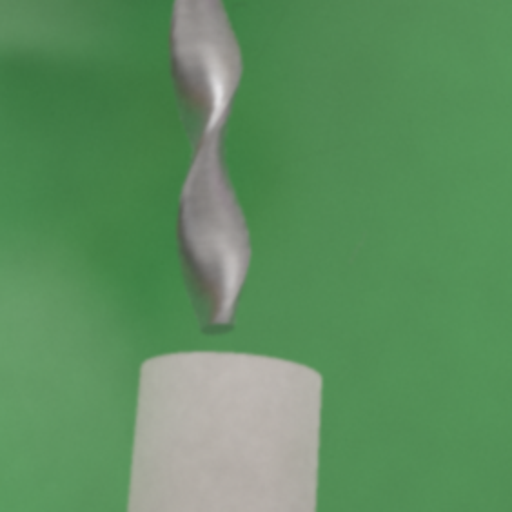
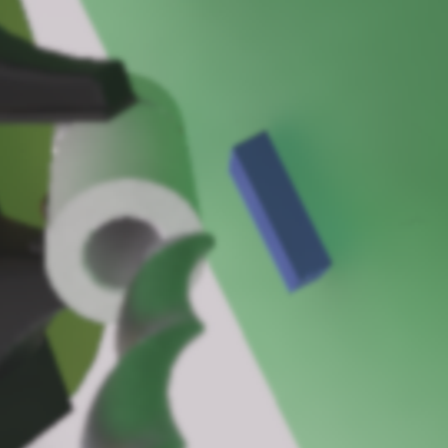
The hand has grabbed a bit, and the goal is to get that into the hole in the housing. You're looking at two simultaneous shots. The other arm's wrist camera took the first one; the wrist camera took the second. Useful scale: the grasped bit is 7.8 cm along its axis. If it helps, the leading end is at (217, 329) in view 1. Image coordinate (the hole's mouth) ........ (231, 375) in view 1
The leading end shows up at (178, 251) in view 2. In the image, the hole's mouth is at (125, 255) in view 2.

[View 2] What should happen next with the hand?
Swing the bit's rear end 8° right and 5° away from the camera, pivoting on its leading end. Move the bit 4.8 mm left and 2.5 mm away from the camera. Then slide it straight in.
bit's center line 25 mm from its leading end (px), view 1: (205, 69)
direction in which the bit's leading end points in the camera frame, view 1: [0.04, 1.00, -0.03]
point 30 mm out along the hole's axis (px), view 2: (135, 441)
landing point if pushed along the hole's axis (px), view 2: (174, 224)
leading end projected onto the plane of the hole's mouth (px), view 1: (212, 386)
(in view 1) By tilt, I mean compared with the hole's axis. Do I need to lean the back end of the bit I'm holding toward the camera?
No.
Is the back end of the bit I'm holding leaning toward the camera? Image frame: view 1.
Yes.
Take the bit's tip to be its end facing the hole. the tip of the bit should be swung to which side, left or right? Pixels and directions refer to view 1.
left
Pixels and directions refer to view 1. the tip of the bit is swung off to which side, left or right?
right
